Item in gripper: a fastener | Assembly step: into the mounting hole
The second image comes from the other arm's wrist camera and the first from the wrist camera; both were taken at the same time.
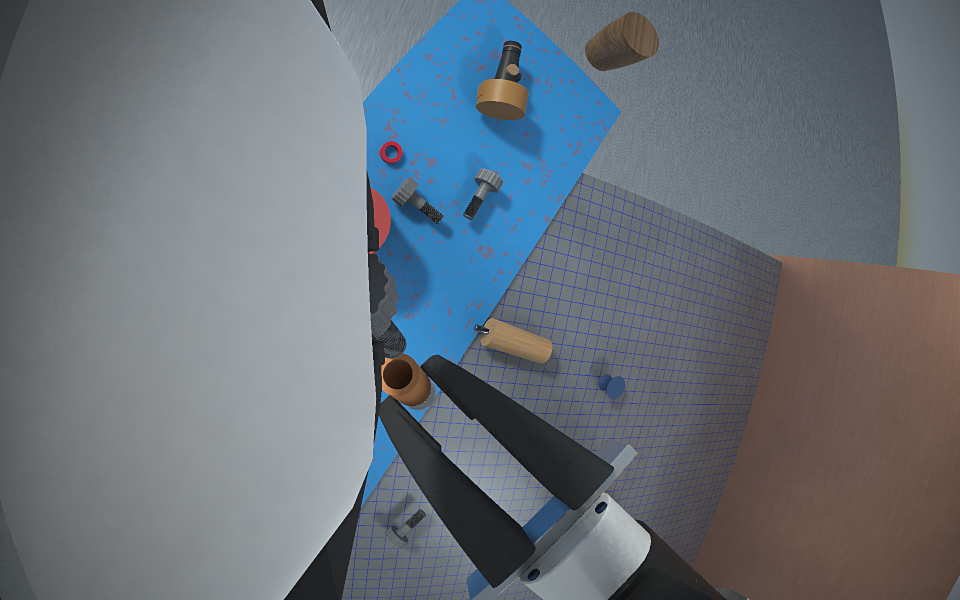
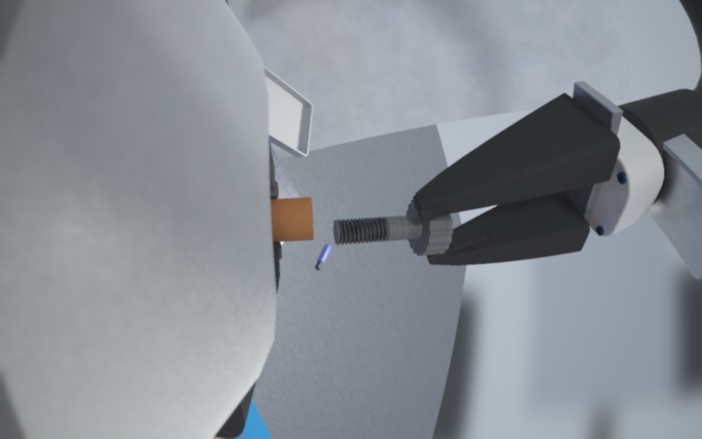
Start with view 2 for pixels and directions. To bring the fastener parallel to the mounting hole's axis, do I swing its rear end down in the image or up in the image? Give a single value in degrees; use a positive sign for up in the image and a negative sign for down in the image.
-0.2

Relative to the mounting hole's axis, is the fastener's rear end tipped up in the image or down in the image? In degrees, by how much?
up, 0.2°

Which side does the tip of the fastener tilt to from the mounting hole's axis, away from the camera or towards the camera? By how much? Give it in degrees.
towards, 4.1°

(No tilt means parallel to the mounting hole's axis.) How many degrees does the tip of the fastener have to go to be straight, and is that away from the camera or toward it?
4.1°, away from the camera

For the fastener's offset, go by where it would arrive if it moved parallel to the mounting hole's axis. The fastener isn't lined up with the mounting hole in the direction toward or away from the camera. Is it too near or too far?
Too far
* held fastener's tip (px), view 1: x=392, y=345
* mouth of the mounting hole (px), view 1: x=397, y=374
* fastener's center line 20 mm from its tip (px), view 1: x=373, y=323
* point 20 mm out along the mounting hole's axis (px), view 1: x=382, y=360
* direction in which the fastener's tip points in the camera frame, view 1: [0.11, 0.41, 0.90]
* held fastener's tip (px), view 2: x=335, y=232
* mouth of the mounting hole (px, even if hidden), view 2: x=312, y=218
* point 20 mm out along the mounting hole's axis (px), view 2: x=366, y=215
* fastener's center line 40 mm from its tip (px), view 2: x=430, y=225
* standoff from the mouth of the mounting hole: 8.7 mm
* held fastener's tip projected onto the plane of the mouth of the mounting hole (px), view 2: x=312, y=233
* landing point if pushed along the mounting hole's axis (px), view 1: x=398, y=352

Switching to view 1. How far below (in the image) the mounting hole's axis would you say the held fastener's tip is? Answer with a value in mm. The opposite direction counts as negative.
-8.0

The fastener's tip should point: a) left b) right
a

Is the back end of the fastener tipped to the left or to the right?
left
